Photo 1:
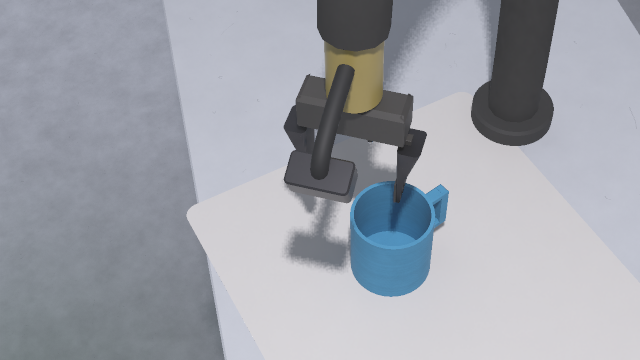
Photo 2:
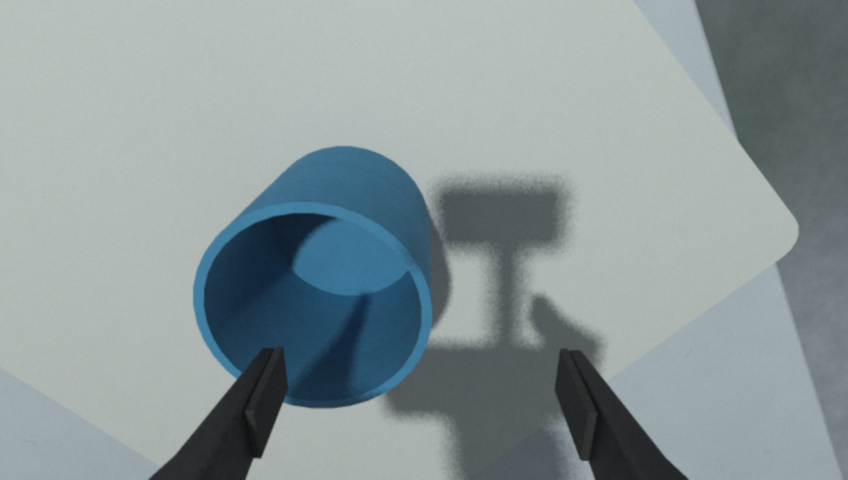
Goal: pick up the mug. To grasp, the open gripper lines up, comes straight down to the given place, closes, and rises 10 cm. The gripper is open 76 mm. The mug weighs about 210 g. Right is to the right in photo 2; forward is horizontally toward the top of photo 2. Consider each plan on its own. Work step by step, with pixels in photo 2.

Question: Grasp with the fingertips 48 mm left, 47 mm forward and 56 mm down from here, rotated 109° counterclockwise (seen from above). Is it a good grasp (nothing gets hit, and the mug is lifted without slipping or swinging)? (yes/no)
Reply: Open fingertips: (233, 45) and (327, 250)
Their height above the table: 55 mm
Way in: clear.
The fingers overlap it by 27 mm from their tips.
Width at the pads: 3 mm
Once gripped, the pads press on it about 10° from head-on.
Weight: about 210 g
Center of mass: (329, 266), 42 mm horizontally from the middle of where it's gripped
The pads can hold that.
Answer: yes

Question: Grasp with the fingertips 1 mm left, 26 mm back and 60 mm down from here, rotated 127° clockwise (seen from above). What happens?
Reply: Open fingertips: (368, 387) and (479, 262)
Their height above the table: 51 mm
Way in: clear.
The fingers overlap it by 32 mm from their tips.
They meet a corner or a slope.
That's too steep for friction to hold.
Answer: It slips out as the fingers close.
